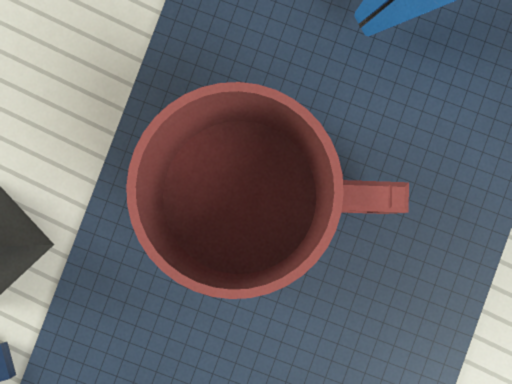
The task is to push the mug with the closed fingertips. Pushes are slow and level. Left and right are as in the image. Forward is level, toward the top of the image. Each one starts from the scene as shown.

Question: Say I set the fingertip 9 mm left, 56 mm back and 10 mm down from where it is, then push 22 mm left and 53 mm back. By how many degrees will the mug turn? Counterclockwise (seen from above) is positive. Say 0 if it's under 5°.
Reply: -33

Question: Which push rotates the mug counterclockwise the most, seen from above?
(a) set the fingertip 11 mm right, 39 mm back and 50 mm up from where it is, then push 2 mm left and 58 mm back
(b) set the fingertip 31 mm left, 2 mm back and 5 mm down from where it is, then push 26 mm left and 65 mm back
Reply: (b)

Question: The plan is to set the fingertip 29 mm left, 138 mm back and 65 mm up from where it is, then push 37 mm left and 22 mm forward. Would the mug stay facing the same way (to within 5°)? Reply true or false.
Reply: false
